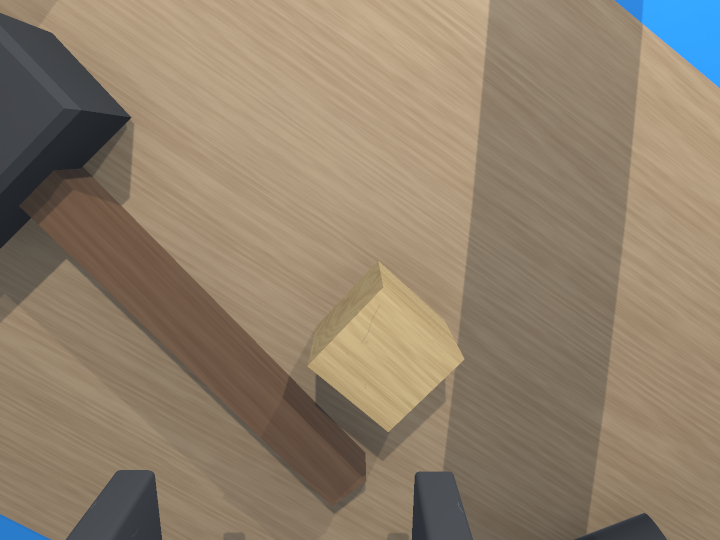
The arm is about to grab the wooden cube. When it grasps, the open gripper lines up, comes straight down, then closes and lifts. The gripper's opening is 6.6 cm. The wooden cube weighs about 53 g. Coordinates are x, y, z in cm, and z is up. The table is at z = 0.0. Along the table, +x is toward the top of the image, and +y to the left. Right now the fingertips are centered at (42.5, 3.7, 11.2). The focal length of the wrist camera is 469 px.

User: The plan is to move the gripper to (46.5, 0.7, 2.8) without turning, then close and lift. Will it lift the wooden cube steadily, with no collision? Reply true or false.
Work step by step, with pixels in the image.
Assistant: Open fingertips: (306, 274) and (464, 275)
Their height above the table: 2.8 cm
Way in: clear.
The fingers overlap it by 1.7 cm from their tips.
They meet a corner or a slope.
That's too steep for friction to hold.
Answer: false

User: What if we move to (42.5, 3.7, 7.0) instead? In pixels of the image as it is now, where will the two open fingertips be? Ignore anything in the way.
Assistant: (209, 415) and (398, 416)

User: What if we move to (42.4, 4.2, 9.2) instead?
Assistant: (171, 456) and (387, 457)

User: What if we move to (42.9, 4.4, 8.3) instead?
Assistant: (175, 426) and (381, 427)

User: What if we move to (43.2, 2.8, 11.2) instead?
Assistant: (191, 479) and (445, 480)

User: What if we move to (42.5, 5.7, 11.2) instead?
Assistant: (85, 502) and (336, 503)

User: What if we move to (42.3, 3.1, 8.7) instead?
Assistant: (211, 451) and (420, 452)

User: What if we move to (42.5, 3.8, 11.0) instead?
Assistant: (160, 496) and (407, 497)

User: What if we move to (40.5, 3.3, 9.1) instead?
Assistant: (207, 507) and (415, 508)
